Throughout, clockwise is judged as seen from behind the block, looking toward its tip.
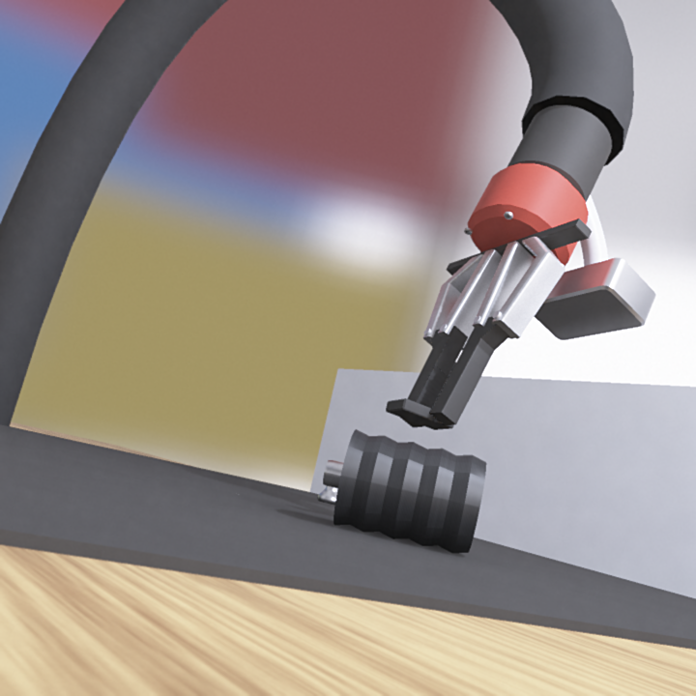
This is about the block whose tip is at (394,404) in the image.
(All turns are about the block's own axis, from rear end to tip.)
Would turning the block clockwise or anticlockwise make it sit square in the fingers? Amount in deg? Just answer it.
anticlockwise, 1°

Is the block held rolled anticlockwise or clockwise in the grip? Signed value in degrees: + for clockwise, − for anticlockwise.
+1
